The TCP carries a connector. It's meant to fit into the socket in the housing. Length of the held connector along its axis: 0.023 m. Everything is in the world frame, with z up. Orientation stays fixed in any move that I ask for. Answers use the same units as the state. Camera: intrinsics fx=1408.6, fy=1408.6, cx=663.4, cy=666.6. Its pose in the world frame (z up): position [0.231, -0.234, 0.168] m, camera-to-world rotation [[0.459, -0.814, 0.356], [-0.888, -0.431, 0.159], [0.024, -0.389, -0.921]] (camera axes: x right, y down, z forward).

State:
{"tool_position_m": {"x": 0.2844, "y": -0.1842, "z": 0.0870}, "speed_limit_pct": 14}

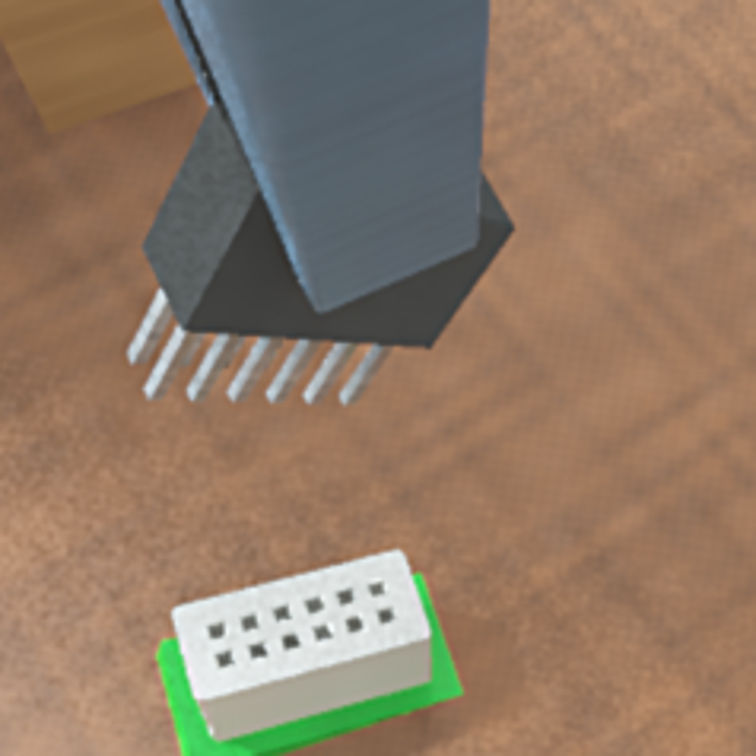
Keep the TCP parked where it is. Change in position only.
{"x": 0.0000, "y": 0.0000, "z": 0.0000}

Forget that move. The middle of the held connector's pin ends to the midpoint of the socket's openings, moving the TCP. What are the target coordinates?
{"x": 0.2809, "y": -0.1809, "z": 0.0438}
